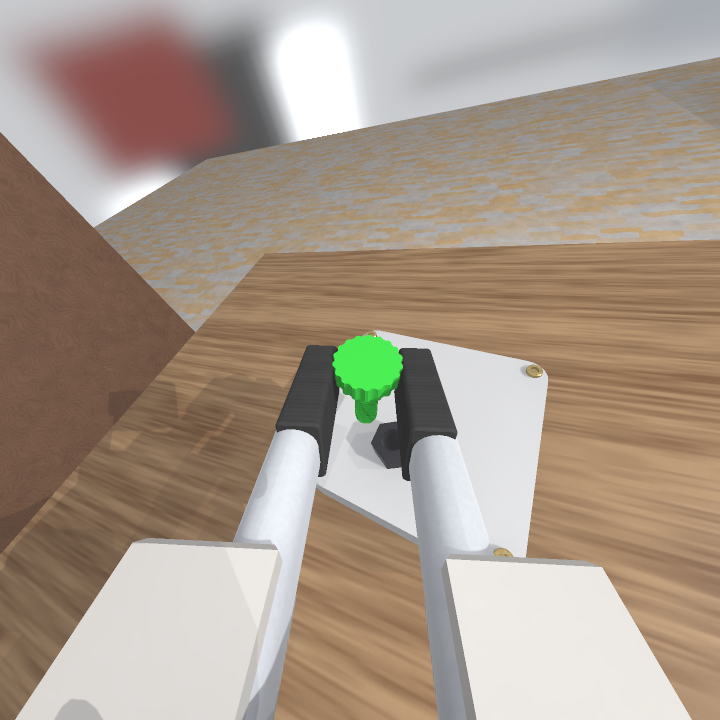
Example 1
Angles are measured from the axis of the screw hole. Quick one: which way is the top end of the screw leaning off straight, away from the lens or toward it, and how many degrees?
Toward the lens, 4°
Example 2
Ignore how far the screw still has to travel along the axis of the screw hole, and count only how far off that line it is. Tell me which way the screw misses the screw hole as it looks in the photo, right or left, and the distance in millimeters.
Left, 6.1 millimeters
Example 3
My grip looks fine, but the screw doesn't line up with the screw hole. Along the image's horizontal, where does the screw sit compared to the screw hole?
To the left of it.
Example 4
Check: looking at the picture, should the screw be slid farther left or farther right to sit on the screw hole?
Farther right
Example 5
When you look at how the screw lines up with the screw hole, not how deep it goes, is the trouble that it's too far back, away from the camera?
Yes
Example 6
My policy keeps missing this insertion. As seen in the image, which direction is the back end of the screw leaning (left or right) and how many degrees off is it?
Right, 11 degrees
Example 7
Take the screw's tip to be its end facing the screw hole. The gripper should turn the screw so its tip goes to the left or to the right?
So the tip goes to the right.
